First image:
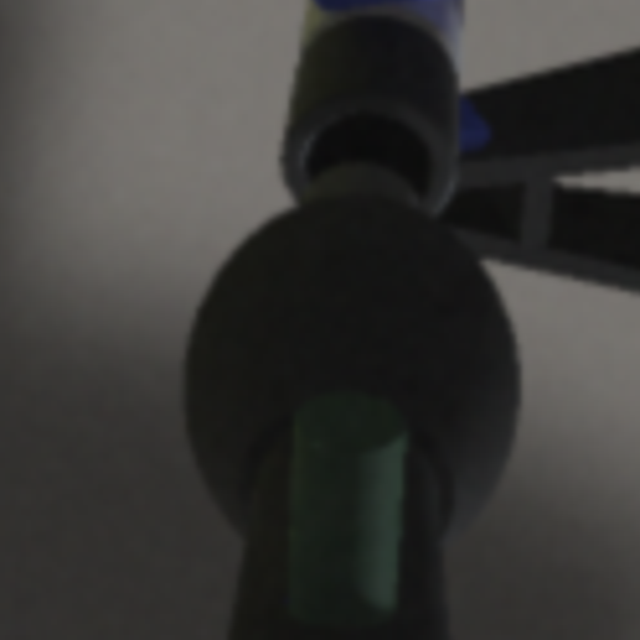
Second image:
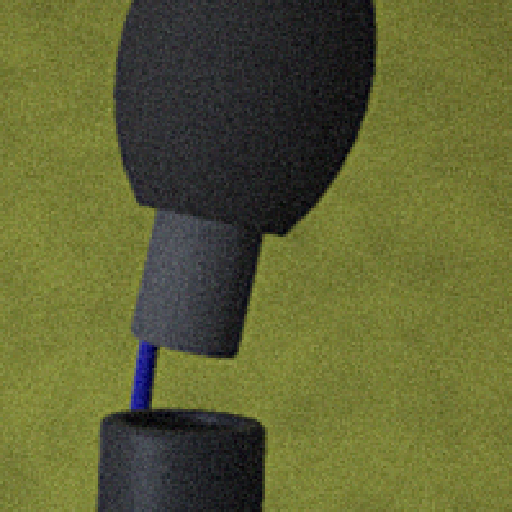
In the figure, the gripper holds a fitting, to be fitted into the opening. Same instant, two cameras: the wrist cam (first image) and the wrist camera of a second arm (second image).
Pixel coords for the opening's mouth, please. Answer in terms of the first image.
(367, 168)
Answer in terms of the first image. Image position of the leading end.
(359, 216)
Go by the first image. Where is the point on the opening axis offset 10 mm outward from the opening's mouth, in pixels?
(358, 252)
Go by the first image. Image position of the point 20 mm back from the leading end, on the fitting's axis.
(352, 361)
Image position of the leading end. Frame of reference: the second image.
(183, 345)
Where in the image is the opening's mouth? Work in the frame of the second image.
(183, 419)
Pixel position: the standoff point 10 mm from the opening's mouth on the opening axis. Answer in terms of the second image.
(187, 289)
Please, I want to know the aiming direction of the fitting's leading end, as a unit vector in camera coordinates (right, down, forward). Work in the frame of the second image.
[-0.21, 0.98, -0.01]
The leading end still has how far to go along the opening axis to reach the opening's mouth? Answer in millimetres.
5.7 mm
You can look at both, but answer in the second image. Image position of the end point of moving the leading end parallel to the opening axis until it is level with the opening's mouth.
(180, 419)
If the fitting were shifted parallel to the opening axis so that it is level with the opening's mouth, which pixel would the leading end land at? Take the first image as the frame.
(364, 170)
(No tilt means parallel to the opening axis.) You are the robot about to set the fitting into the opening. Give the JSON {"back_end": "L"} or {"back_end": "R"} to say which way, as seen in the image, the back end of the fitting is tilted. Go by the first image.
{"back_end": "R"}
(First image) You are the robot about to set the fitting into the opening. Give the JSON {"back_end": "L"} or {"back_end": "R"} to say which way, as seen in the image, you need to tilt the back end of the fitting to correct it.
{"back_end": "L"}
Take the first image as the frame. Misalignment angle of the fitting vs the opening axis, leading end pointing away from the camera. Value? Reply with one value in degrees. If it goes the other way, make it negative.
+11
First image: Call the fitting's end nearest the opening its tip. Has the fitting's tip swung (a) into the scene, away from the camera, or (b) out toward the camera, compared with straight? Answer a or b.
a
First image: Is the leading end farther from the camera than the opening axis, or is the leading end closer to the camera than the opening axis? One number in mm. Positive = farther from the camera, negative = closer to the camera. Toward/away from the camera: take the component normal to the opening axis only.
+0.2
